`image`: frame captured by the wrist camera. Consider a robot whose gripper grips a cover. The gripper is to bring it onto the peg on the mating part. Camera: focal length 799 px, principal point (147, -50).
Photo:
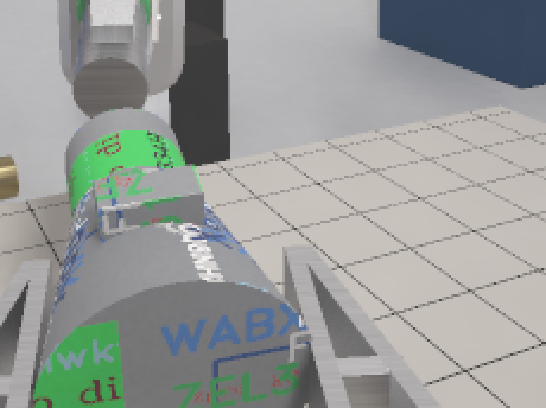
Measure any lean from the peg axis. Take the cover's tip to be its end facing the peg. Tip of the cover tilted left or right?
Left
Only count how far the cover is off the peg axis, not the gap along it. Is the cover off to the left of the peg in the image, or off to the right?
It's off to the right.
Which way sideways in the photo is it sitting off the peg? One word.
right
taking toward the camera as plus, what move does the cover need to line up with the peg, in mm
-2.5 mm
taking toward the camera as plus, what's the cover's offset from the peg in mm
+2.5 mm
